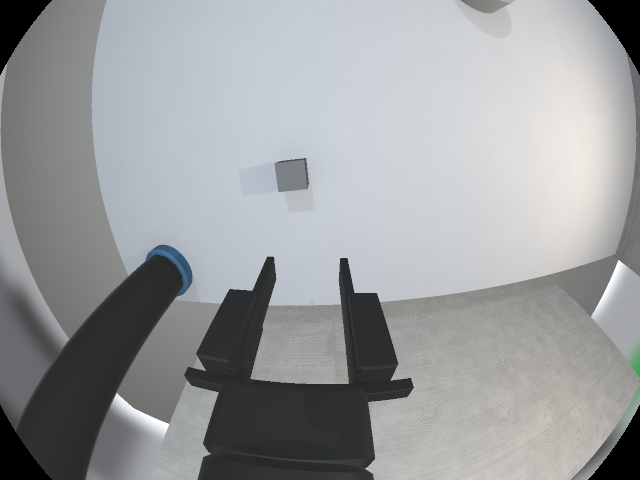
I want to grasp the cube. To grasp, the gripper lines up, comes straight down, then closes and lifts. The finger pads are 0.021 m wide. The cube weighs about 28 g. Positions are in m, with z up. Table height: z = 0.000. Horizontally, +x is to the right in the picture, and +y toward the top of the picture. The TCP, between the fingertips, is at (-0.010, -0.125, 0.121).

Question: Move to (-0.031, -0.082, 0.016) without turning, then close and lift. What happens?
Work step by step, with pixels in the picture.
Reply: Open fingertips: (272, 186) and (315, 186)
Their height above the table: 0.016 m
Way in: clear.
The fingers overlap it by 0.016 m from their tips.
Width at the pads: 0.032 m
Once gripped, the pads press on it head-on.
Weight: about 28 g
Center of mass: (292, 174), 0.012 m horizontally from the middle of where it's gripped
The pads can hold that.
Answer: It's held firmly, and lifts cleanly.

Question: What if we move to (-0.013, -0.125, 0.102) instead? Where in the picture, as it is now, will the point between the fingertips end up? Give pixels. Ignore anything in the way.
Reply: (304, 257)

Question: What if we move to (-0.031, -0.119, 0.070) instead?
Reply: (288, 235)

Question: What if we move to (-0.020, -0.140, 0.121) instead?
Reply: (294, 285)

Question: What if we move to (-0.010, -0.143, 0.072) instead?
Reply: (310, 258)
